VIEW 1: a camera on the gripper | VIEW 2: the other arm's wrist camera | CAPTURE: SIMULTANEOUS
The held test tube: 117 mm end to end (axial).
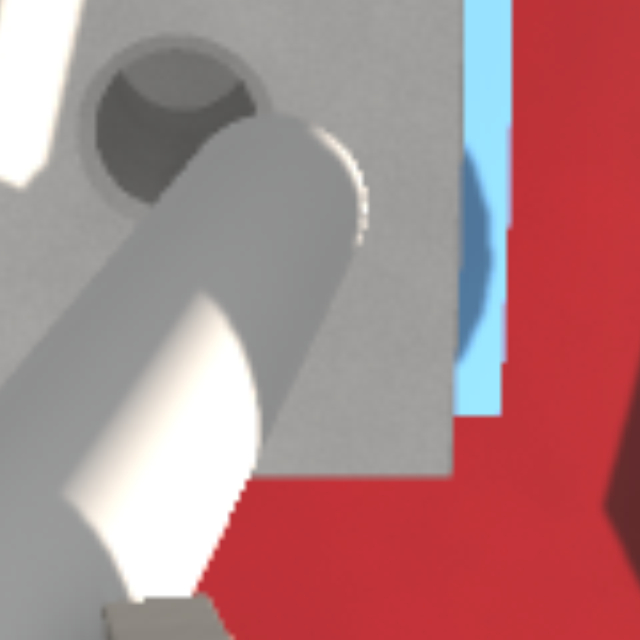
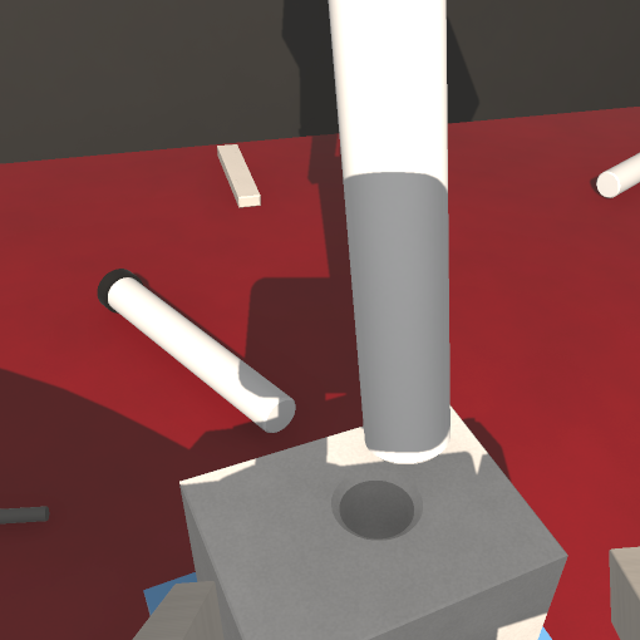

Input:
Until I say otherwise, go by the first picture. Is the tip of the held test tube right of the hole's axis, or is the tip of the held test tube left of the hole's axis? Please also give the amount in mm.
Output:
Right, 10 mm
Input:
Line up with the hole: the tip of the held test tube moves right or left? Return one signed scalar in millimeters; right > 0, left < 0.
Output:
-10
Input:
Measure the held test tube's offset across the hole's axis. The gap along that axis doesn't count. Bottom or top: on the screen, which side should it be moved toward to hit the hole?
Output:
bottom
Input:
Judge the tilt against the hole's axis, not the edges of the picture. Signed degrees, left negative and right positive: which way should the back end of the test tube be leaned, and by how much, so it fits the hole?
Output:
+12°
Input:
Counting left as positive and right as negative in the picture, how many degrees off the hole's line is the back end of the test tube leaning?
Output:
12°
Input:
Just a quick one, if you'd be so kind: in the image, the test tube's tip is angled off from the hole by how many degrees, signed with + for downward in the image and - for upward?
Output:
-2°
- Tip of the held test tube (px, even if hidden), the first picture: (276, 201)
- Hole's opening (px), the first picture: (176, 134)
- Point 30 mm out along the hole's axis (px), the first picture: (171, 207)
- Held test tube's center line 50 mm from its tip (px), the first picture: (148, 402)
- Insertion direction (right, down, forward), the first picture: [0.17, -0.25, 0.95]
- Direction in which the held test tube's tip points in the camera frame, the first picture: [0.36, -0.27, 0.89]
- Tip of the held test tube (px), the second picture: (407, 441)
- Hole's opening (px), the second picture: (377, 503)
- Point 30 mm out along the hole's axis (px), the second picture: (384, 408)
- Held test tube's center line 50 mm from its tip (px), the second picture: (396, 190)
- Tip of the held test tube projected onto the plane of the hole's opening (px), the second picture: (397, 533)
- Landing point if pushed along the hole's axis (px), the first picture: (268, 130)
